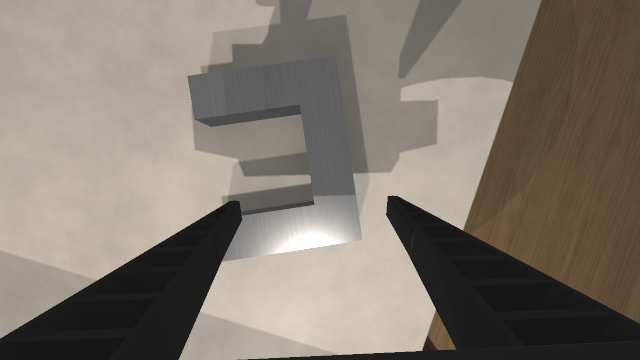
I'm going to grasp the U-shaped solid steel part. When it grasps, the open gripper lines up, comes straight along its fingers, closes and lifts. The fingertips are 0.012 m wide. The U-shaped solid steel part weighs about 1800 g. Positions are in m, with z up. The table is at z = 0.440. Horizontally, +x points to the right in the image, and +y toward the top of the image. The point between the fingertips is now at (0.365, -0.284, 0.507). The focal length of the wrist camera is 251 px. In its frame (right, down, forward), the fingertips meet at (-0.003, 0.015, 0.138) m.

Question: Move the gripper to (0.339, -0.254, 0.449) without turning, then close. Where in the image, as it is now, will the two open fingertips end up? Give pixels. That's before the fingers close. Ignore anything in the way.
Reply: (227, 160) and (331, 157)

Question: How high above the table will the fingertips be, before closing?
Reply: 0.009 m

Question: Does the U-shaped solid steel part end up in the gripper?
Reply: No.

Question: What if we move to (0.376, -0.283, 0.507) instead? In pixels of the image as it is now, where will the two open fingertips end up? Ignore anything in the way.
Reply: (260, 207) and (405, 203)

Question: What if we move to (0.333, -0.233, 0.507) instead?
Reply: (179, 115) and (328, 111)

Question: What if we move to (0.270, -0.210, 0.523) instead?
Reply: (21, 56) and (196, 53)

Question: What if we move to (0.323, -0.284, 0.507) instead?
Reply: (160, 210) and (309, 205)

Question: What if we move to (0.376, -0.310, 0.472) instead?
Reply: (271, 241) and (386, 236)

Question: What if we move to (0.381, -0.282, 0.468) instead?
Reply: (279, 199) and (392, 195)

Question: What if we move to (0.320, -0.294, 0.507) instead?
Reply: (156, 229) and (304, 224)
